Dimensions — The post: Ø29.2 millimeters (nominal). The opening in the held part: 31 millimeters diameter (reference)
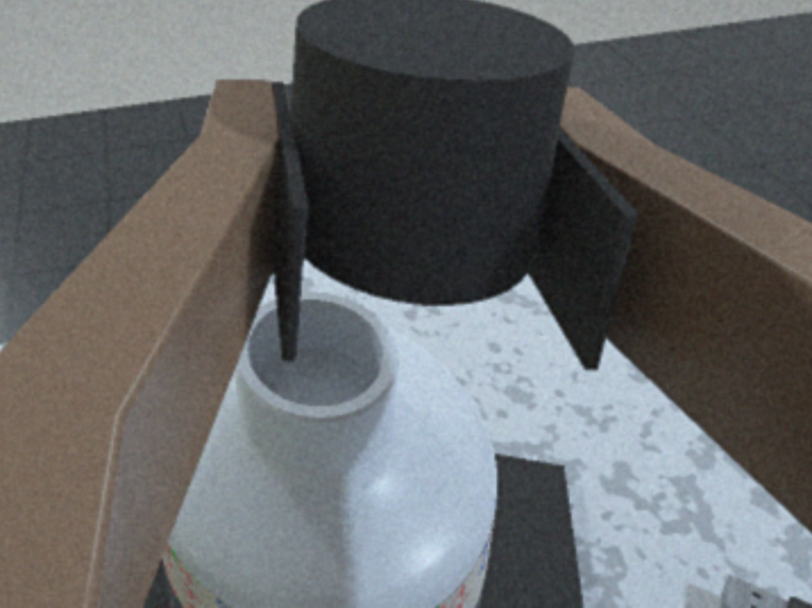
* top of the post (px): (314, 349)
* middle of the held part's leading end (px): (404, 230)
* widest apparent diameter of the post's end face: 159 px
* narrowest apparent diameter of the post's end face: 124 px
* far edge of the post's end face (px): (318, 292)
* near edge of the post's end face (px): (310, 416)
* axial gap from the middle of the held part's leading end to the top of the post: 37.3 mm
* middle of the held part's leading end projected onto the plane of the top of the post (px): (394, 405)
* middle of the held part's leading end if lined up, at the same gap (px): (311, 181)
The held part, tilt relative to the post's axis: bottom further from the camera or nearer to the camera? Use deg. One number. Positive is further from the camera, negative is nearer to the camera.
-8
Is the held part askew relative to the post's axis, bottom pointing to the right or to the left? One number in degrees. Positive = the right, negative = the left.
-4
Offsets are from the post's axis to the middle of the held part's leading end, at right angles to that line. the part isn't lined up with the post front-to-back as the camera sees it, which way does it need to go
back, away from the camera
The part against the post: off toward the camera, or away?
toward the camera
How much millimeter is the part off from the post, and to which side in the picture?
13.6 mm to the right
